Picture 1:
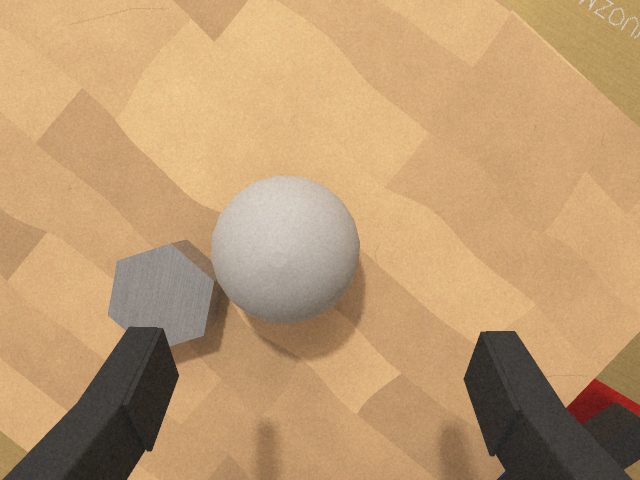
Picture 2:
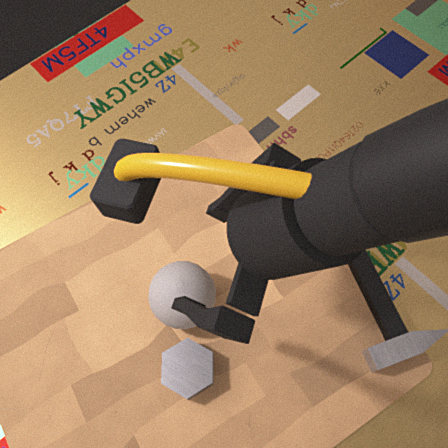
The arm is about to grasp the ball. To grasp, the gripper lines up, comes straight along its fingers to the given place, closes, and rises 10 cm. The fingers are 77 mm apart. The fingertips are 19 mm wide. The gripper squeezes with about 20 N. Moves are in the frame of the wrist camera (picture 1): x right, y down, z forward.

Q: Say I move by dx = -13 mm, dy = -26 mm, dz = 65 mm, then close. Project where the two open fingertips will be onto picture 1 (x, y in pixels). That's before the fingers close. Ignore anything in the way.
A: (200, 247) and (379, 249)

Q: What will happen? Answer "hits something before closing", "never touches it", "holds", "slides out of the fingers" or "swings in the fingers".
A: holds
